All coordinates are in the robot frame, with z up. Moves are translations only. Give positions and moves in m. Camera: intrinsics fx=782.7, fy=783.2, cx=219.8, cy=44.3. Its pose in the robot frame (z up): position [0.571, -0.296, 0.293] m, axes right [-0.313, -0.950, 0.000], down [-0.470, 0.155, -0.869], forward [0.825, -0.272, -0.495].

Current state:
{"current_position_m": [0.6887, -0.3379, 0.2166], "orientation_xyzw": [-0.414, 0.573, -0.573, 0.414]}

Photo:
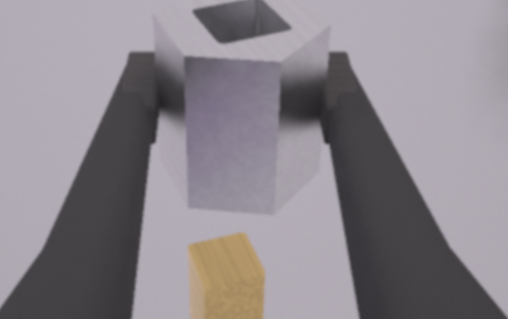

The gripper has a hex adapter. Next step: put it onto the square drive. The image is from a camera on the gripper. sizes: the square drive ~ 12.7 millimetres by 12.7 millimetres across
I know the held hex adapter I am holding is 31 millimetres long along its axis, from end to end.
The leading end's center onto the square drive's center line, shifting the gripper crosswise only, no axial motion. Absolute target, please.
[0.6900, -0.3359, 0.2166]

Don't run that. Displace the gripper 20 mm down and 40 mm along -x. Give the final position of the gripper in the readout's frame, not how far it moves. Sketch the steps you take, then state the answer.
Now at [0.6887, -0.3379, 0.2166]
Move by [-0.0400, 0.0000, -0.0200]
x: 0.6887 - 0.0400 = 0.6487
y: -0.3379 + 0.0000 = -0.3379
z: 0.2166 - 0.0200 = 0.1966
=> [0.6487, -0.3379, 0.1966]
